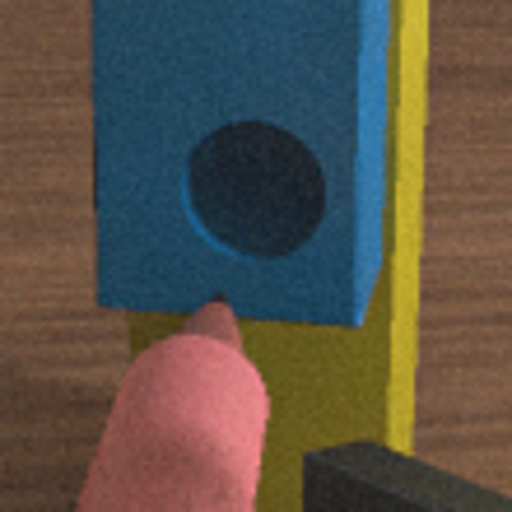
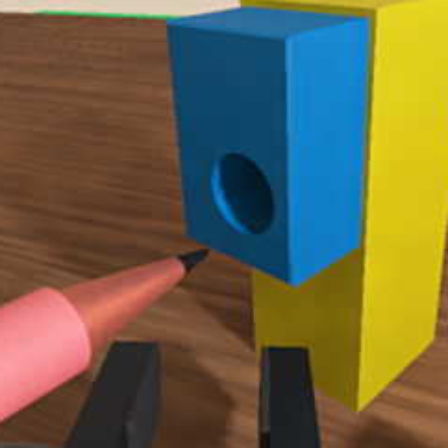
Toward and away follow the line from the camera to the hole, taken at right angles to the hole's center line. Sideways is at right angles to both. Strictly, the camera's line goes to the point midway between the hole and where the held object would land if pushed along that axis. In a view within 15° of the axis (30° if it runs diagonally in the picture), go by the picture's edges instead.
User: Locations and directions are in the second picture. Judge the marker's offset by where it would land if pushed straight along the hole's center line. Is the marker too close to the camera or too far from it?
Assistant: Too far
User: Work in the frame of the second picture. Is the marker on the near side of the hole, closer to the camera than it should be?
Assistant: No
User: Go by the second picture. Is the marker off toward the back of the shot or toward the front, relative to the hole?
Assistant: Toward the back
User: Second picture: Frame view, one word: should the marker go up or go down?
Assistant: up
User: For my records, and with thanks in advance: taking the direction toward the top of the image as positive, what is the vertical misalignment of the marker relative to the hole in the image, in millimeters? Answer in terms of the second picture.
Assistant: -9 mm
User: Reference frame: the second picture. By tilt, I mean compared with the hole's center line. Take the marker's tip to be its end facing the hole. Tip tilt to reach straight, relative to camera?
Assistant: 8° toward the camera.
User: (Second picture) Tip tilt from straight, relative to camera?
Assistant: 8° away from the camera.
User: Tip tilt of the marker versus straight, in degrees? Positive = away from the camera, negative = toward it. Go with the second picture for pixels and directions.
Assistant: +8°
